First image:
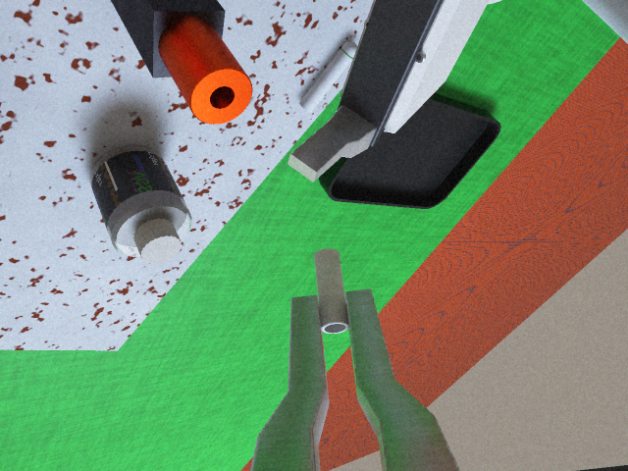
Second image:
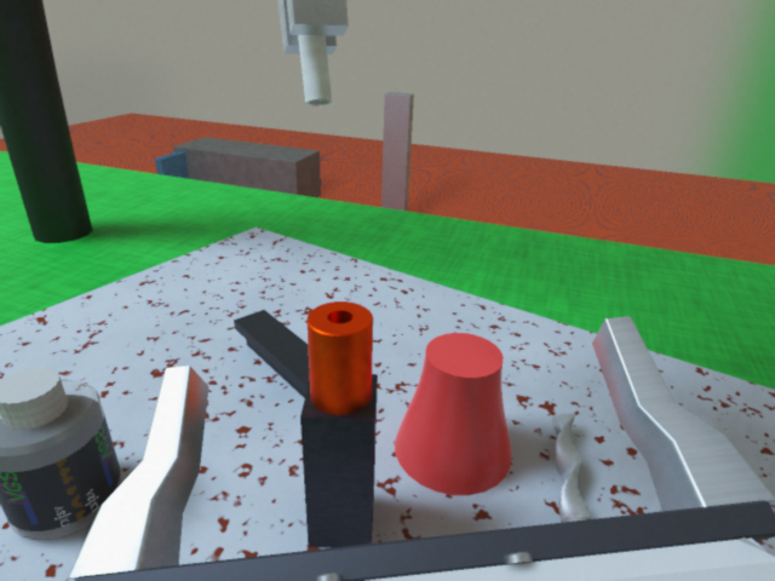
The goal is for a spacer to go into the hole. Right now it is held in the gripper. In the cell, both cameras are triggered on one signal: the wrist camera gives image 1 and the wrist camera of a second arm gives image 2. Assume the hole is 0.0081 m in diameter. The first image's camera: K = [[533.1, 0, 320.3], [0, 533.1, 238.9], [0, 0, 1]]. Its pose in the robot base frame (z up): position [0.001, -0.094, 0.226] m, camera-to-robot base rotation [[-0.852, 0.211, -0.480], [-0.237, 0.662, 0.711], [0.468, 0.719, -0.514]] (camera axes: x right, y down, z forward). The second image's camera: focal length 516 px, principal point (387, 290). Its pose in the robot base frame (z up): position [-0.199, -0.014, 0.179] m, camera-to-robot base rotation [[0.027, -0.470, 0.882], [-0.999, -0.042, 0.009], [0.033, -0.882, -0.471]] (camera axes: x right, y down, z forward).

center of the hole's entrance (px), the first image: (222, 97)
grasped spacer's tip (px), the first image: (326, 255)
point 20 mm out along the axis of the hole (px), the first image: (247, 137)
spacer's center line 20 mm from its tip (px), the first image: (334, 326)
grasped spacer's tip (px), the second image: (318, 102)
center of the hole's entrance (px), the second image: (340, 316)
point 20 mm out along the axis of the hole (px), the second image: (339, 258)
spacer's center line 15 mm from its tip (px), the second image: (312, 39)
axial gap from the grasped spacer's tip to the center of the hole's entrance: 64 mm
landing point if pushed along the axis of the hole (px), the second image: (325, 322)
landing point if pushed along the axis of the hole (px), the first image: (231, 108)
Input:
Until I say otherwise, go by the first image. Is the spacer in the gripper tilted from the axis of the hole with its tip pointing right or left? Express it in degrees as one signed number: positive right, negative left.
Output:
22
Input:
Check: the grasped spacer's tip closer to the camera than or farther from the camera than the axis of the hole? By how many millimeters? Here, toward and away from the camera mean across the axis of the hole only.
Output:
farther, 6 mm
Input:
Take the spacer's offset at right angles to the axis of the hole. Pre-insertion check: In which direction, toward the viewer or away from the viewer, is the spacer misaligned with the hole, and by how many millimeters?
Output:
Away from the viewer, 6 mm
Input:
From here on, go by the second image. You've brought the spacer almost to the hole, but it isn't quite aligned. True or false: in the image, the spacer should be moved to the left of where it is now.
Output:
False
